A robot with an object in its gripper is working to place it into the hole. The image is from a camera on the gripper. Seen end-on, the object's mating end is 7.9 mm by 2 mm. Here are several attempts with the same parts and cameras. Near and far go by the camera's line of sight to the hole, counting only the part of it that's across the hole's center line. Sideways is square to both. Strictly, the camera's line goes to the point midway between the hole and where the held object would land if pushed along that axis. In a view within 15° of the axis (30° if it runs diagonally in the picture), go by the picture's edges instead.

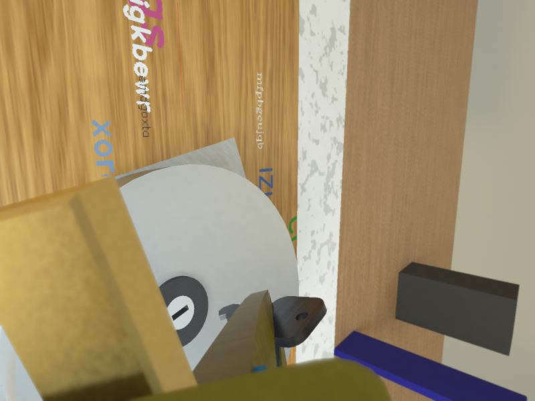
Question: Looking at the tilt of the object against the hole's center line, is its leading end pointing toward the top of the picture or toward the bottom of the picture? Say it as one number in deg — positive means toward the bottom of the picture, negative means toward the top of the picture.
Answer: 7

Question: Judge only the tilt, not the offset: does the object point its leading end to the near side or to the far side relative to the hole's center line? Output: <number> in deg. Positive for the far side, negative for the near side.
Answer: 4

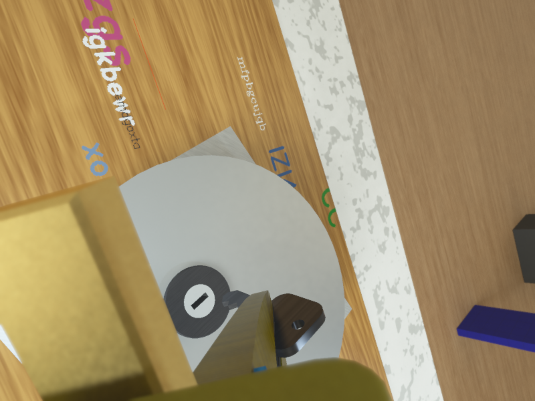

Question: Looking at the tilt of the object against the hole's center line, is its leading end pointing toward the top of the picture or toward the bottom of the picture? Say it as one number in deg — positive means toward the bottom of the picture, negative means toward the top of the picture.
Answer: -11

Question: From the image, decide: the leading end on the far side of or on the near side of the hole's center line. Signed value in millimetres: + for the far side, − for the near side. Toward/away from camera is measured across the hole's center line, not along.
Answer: 2

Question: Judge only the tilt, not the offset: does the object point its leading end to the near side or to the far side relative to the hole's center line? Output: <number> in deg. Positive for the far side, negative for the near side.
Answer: -12

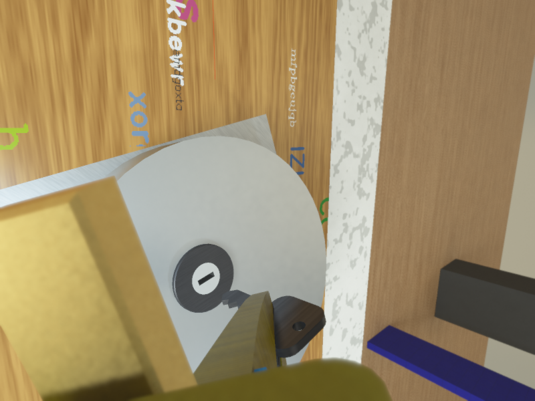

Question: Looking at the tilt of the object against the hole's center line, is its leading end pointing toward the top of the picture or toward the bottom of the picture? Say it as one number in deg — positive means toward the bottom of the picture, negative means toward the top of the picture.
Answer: -1

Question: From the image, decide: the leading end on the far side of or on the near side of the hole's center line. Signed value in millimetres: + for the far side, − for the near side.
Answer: -3

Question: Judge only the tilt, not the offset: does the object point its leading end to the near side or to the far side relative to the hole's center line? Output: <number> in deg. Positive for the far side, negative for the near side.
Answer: -1

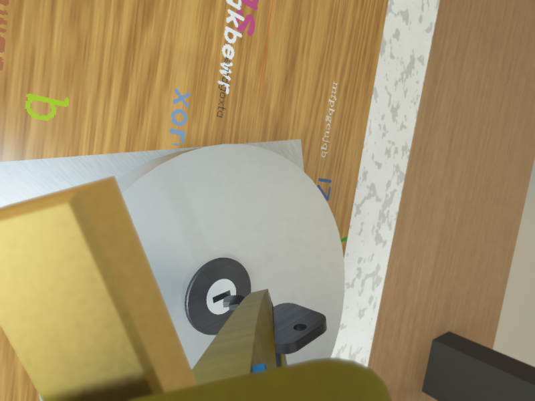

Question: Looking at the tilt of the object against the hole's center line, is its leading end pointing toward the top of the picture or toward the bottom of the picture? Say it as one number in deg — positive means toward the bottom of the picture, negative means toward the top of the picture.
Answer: 0

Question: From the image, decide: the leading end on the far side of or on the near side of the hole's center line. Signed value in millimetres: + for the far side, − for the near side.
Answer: 0

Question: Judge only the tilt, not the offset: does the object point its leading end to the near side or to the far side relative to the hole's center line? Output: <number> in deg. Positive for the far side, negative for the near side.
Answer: 0

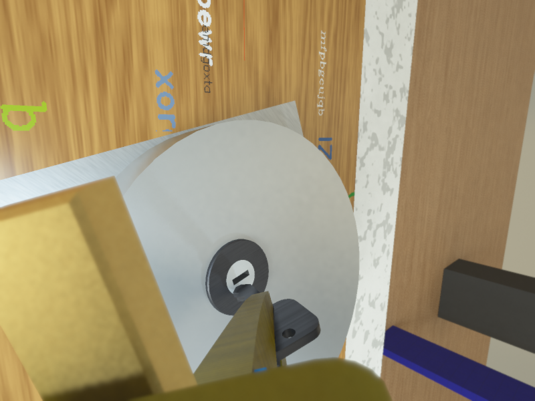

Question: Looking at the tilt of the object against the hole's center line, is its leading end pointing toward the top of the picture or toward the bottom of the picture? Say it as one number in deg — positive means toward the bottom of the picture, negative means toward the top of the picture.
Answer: -12

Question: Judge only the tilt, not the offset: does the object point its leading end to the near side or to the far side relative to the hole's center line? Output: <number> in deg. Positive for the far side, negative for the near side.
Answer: 10

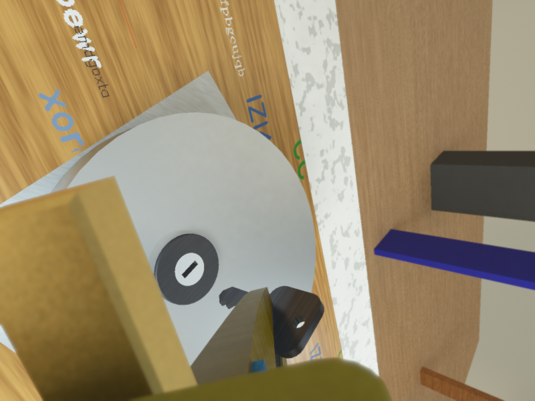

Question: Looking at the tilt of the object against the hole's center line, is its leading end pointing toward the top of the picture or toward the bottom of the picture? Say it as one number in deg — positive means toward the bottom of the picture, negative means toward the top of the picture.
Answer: -1

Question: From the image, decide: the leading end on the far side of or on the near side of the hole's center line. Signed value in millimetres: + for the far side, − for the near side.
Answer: 4

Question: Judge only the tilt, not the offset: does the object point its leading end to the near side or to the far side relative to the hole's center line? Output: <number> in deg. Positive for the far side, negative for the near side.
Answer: -2

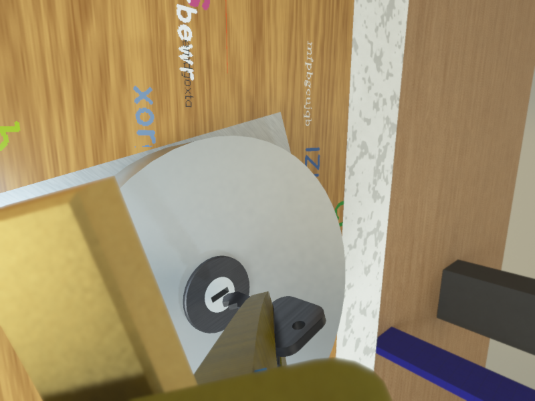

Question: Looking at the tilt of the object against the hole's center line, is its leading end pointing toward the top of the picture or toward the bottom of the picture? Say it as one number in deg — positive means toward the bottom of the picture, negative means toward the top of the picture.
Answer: 0

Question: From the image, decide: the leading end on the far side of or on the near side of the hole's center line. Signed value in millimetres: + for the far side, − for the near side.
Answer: 0

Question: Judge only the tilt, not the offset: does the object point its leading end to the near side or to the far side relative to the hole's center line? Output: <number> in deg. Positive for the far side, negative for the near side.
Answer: 0
